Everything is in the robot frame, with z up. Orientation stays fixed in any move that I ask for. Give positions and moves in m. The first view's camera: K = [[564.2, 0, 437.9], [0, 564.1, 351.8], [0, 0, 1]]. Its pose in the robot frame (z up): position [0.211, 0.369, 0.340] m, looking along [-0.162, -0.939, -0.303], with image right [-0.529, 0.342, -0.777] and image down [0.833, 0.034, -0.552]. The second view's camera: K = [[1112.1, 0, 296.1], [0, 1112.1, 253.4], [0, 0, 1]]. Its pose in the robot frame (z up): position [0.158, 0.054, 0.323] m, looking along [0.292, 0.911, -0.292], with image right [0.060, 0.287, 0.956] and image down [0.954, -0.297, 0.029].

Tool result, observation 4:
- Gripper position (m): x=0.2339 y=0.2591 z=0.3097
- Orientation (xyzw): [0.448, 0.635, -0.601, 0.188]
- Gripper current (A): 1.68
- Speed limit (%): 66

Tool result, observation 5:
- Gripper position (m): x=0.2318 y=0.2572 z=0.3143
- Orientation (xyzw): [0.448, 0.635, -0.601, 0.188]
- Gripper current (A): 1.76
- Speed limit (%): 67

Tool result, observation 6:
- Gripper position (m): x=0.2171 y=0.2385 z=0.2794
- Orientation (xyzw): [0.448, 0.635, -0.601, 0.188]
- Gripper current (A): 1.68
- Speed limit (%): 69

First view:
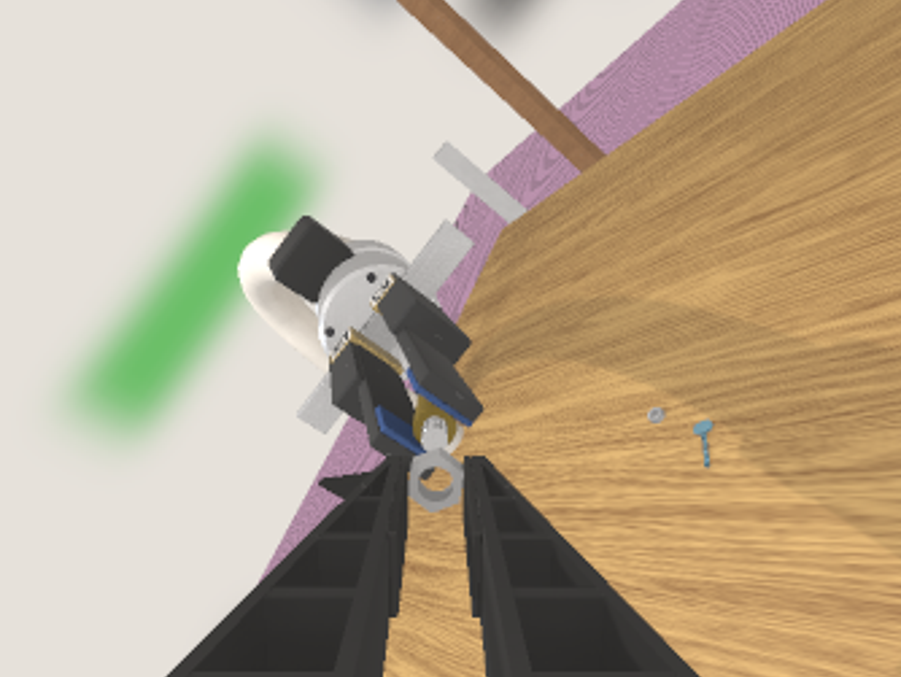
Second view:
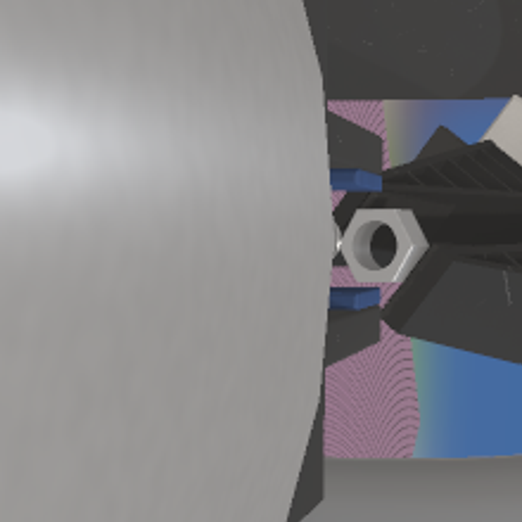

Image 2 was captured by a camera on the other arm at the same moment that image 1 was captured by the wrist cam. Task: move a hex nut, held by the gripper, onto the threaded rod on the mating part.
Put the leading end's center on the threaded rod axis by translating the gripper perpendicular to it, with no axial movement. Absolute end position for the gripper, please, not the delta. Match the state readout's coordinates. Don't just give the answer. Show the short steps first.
Now at x=0.2171 y=0.2385 z=0.2794
Move by x=-0.0011 y=0.0000 z=0.0016
x: 0.2171 - 0.0011 = 0.2160
y: 0.2385 + 0.0000 = 0.2385
z: 0.2794 + 0.0016 = 0.2810
So: x=0.2160 y=0.2385 z=0.2810
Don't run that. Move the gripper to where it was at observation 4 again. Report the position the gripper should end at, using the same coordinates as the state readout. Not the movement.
x=0.2339 y=0.2591 z=0.3097
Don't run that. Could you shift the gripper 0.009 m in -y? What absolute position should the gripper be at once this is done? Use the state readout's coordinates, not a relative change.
x=0.2171 y=0.2295 z=0.2794
